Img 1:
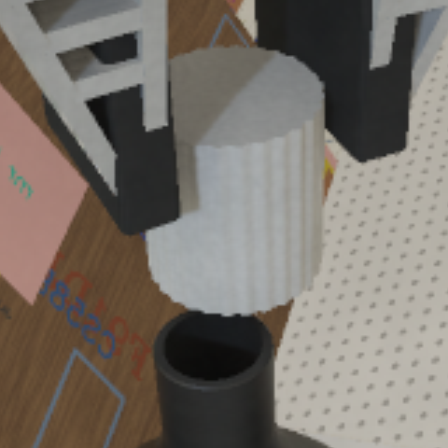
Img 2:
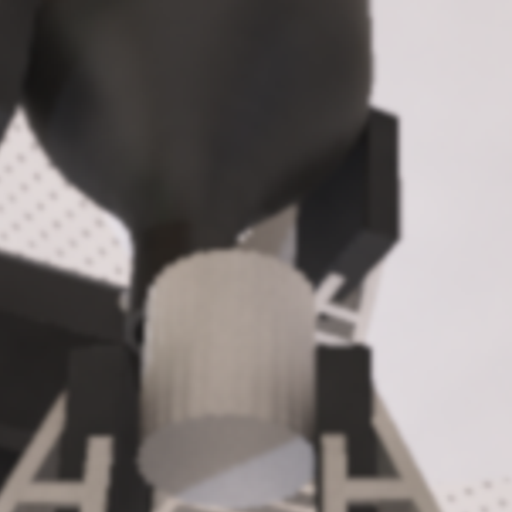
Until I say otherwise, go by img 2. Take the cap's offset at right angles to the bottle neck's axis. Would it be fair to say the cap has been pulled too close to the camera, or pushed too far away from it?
pulled
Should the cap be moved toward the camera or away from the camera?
away from the camera
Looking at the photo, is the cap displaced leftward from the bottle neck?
No
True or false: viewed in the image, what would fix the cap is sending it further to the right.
False
